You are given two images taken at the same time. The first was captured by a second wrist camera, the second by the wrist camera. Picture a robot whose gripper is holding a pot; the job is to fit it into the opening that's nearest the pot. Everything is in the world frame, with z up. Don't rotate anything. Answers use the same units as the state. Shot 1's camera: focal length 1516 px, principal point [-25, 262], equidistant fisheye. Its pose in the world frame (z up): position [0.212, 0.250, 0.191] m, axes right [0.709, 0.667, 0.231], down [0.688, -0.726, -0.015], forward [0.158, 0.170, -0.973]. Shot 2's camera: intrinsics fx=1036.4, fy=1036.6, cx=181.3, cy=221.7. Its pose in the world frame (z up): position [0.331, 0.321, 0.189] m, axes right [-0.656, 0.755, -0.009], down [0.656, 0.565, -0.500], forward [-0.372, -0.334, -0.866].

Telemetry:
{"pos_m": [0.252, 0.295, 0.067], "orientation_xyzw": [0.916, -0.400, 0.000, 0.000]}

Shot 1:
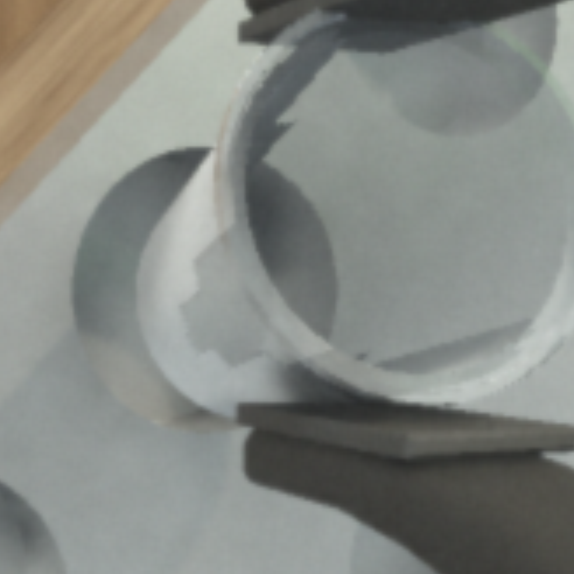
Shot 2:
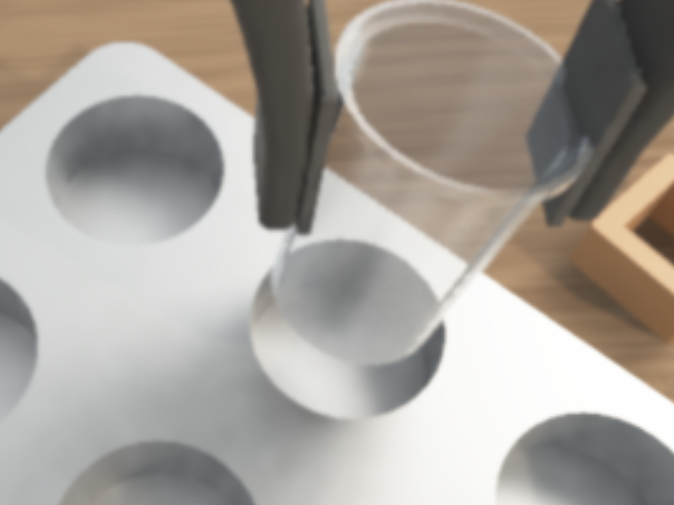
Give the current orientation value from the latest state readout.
[0.916, -0.400, 0.000, 0.000]
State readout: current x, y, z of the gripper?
[0.252, 0.295, 0.067]
